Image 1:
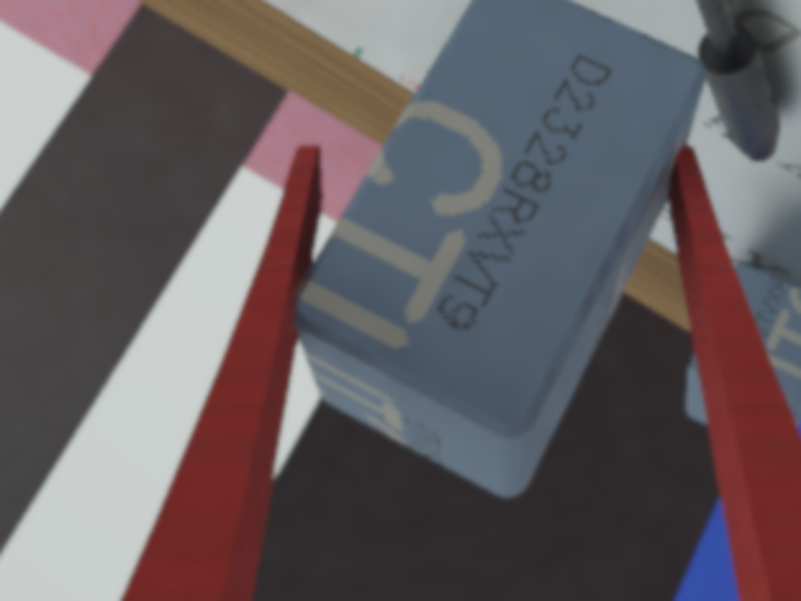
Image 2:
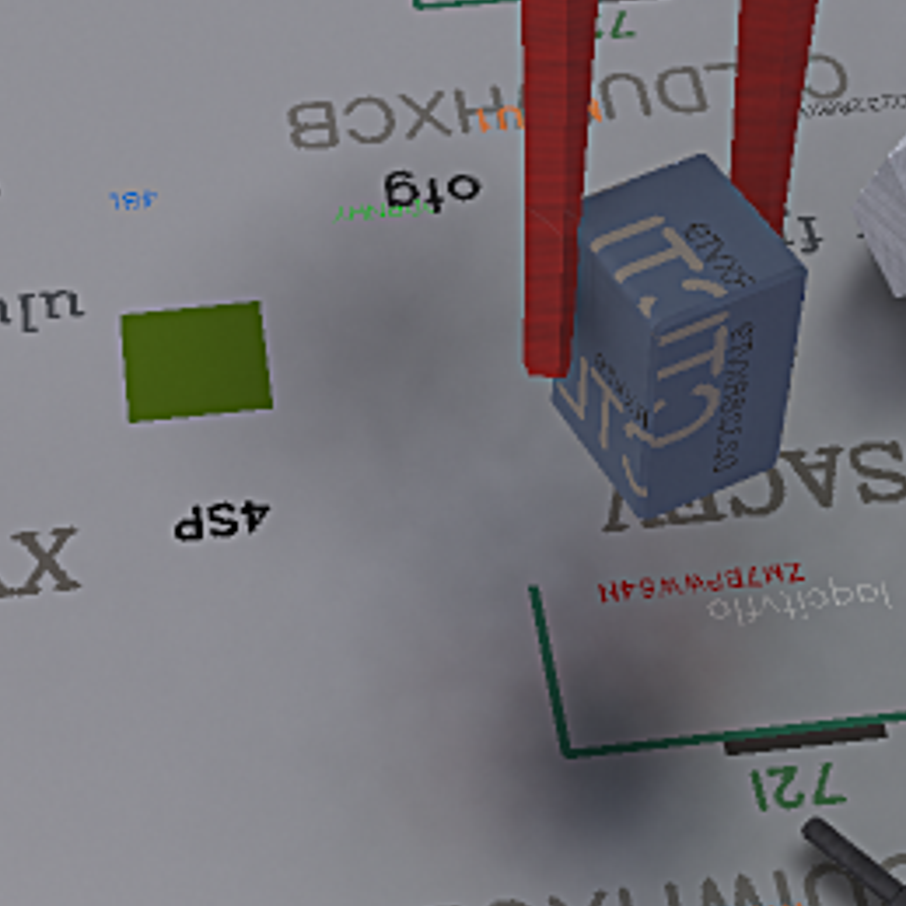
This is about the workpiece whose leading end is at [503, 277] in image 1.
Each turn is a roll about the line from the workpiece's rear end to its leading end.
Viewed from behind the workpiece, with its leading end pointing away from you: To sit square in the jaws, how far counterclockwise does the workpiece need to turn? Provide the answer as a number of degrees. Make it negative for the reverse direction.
28

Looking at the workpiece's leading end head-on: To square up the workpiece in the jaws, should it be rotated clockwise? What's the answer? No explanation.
yes

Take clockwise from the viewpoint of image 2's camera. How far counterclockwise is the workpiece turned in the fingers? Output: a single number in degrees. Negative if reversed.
28

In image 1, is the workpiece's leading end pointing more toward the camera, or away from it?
away

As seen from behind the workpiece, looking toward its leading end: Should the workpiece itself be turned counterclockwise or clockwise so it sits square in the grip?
counterclockwise
